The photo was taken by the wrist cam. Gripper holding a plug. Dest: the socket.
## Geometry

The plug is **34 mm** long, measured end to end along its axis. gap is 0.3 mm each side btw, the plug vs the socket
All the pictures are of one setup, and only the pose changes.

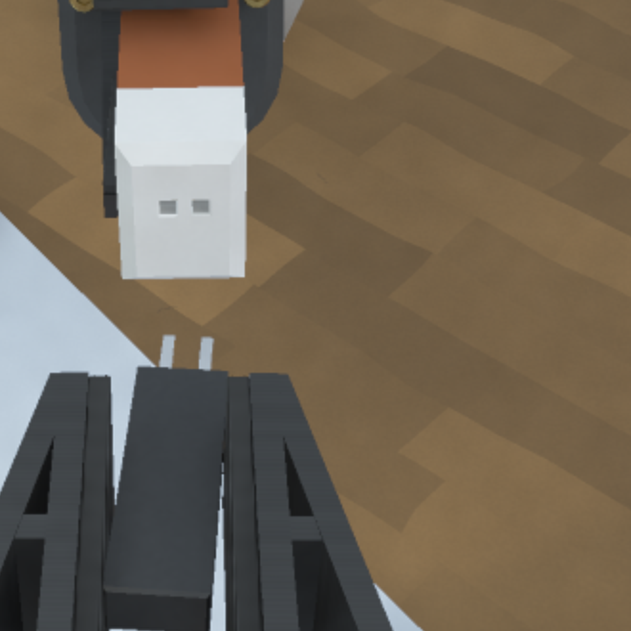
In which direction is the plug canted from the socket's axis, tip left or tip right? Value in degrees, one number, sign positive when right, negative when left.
+4.3

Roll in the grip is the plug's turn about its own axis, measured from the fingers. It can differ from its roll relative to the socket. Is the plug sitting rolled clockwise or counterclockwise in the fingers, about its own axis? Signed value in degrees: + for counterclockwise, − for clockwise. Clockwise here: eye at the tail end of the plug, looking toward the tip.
-0.2

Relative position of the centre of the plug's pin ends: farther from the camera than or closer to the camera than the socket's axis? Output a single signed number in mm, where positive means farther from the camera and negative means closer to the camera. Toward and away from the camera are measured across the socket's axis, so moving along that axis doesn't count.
-4.1

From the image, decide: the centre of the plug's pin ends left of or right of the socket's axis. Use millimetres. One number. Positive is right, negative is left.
+0.3

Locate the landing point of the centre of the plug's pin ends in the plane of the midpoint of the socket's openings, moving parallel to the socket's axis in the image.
[186, 176]

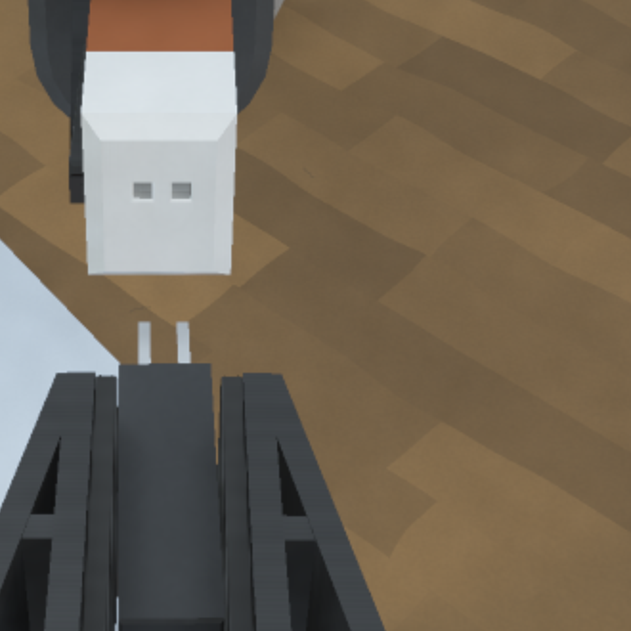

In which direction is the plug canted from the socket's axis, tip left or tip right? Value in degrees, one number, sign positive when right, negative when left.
-1.3

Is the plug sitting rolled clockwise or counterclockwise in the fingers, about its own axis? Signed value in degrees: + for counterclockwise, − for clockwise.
0.0

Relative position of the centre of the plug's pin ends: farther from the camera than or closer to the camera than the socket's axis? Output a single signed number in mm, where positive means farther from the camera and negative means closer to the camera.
+9.3

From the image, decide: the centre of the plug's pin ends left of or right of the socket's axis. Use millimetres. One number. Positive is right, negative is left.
+0.3

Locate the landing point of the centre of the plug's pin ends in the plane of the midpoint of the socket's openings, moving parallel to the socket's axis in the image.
[163, 271]
